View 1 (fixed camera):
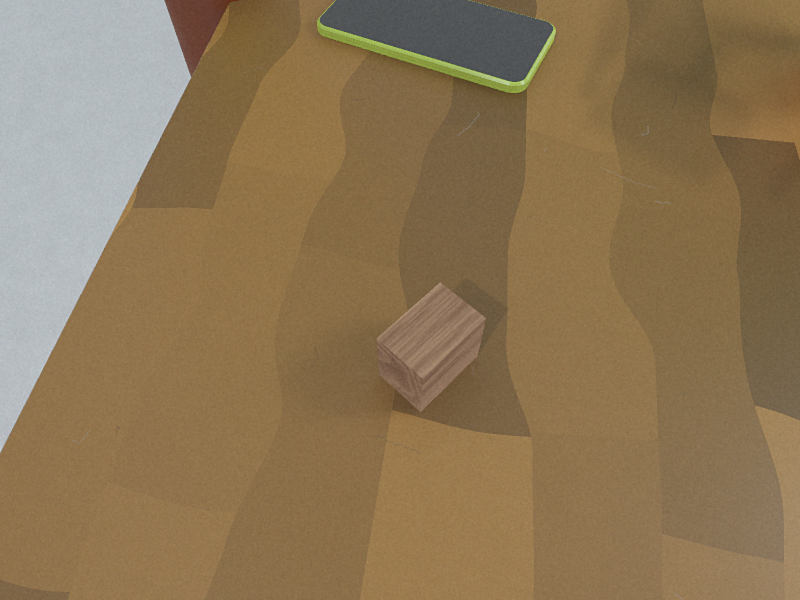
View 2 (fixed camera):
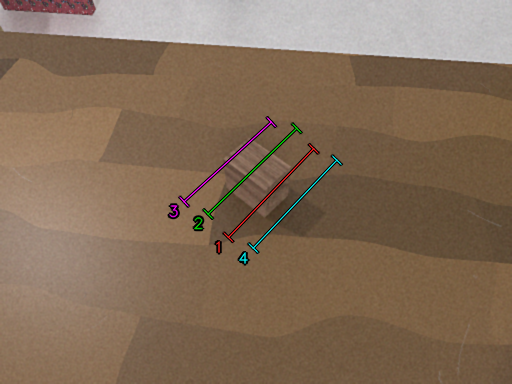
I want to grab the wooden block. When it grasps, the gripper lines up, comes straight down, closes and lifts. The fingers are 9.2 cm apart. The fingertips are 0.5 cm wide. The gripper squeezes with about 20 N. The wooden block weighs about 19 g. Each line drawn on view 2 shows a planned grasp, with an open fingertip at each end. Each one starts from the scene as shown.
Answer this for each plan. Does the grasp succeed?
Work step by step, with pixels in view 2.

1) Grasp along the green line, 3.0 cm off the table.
Open fingertips: [208, 214] and [296, 128]
Way in: clear.
The fingers overlap it by 0.4 cm from their tips.
Width at the pads: 2.4 cm
Once gripped, the pads press on it head-on.
Weight: about 19 g
Center of mass: [256, 177], 0.1 cm horizontally from the middle of where it's gripped
The pads can hold that.
Answer: Yes

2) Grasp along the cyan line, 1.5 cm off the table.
Open fingertips: [253, 248] and [336, 160]
Way in: clear.
Between the pads: nothing. They close 1.1 cm to the side of it.
Answer: No
